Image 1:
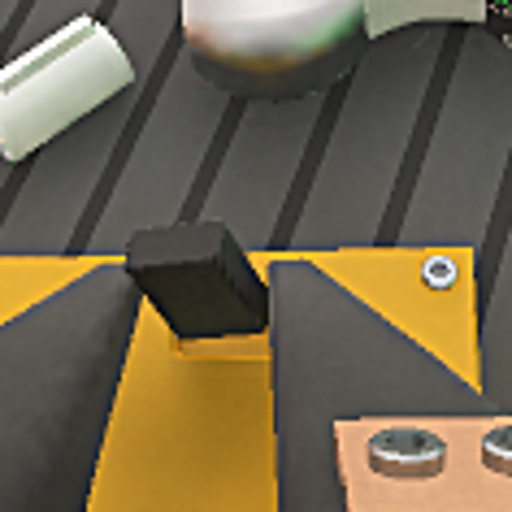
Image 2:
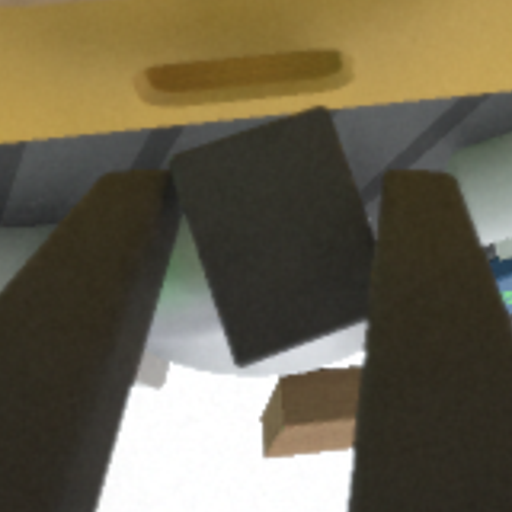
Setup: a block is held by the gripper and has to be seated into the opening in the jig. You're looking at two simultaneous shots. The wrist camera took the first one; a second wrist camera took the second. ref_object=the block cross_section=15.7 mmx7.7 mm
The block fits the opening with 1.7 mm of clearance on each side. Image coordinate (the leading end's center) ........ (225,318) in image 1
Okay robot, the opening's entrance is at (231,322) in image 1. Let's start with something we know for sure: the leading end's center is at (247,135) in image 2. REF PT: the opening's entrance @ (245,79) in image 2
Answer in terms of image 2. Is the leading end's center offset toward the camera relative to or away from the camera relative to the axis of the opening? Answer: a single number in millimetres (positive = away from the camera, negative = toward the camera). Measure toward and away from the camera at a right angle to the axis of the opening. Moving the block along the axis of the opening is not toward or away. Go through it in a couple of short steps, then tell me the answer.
Image 2: leading end at (247,135), opening at (245,79)
Image 1: leading end at (225,318), opening at (231,322)
Let g be the gap along the axis, d the offset away from image 2's camera, and s the offset to the right in image 2
s ≈ -0.3 mm
In image 2 it looks 5.3 mm out along the axis: 0.95 g + 0.32 d = 5.3
In image 1 it looks 1.0 mm out along the axis: 0.45 g + 0.81 d + 0.38 s = 1.0
Solving: g = 6.3 mm, d = -2.1 mm
Answer: -2.1
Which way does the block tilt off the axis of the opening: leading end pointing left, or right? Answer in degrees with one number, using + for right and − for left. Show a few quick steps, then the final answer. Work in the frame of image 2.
Leading end at (247,135)
20 mm back along its center line: (316,336)
If it were straight, that would be at (263,346)
The difference has a component of 54.4 px right
At about 11.02 px/mm, that's 54.4 / 11.02 = 4.9 mm
Its back end leans asin(4.9 / 20) = 14° that way, so its leading end points left
Answer: -14
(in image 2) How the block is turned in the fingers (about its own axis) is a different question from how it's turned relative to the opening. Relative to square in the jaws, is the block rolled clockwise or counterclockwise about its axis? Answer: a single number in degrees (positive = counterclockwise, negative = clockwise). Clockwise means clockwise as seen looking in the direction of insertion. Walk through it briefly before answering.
Across its leading end, its midline runs from (171,161) to (321,110)
Square in the fingers, that would run from (173,162) to (320,108)
So it's rolled about 10° clockwise
Answer: -10
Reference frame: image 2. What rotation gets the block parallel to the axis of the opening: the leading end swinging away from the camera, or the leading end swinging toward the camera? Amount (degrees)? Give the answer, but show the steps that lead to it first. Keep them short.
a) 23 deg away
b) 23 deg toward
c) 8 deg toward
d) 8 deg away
If it were straight, the block would be seen about 73° from end-on
It's seen about 81° from end-on
Its back end leans 81 - 73 = 8° away from the camera, so its leading end points toward the camera
Answer: d
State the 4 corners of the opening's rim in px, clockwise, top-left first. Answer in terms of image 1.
(177,293), (289,291), (287,352), (172,354)
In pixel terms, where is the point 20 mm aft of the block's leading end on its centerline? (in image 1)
(173,245)
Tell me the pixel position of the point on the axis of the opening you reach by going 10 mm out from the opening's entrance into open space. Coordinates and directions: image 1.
(221,295)
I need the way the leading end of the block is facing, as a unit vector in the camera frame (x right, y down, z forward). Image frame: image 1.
[0.39, 0.62, 0.68]
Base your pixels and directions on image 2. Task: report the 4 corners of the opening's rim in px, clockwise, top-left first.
(139,71), (341,51), (343,86), (155,106)
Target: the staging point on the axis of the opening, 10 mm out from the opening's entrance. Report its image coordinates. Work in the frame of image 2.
(253,177)
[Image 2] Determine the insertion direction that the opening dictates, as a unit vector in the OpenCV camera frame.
[-0.13, -0.93, 0.36]
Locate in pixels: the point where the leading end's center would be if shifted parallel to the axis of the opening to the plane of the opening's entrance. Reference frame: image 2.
(242,72)
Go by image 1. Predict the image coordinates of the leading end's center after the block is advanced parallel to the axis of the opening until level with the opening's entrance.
(231,334)
